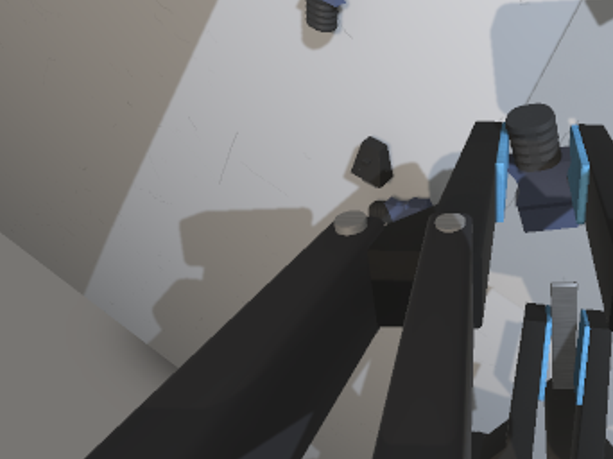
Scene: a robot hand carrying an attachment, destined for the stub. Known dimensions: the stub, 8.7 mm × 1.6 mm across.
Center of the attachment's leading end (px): (550, 218)
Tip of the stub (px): (564, 283)
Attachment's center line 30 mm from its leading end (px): (535, 143)
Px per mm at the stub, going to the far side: 2.4

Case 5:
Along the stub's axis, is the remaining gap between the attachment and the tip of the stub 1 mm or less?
No
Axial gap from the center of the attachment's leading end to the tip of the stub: 22.4 mm
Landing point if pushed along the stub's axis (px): (551, 272)
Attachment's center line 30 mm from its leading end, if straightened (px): (549, 131)

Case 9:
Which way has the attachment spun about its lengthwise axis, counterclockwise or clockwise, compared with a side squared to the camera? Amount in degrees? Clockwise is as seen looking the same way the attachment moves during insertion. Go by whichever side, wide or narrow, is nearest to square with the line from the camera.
Clockwise, 7°

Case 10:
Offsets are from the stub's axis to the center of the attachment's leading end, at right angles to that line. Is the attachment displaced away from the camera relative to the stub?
Yes

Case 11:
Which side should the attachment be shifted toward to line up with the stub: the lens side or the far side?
the lens side

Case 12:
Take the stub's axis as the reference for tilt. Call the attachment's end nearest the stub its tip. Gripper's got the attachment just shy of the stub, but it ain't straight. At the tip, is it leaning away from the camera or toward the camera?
Away

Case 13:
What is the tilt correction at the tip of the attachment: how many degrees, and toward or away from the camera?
10° toward the camera

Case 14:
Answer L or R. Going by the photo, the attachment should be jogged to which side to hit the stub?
R
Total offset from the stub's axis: 6.0 mm
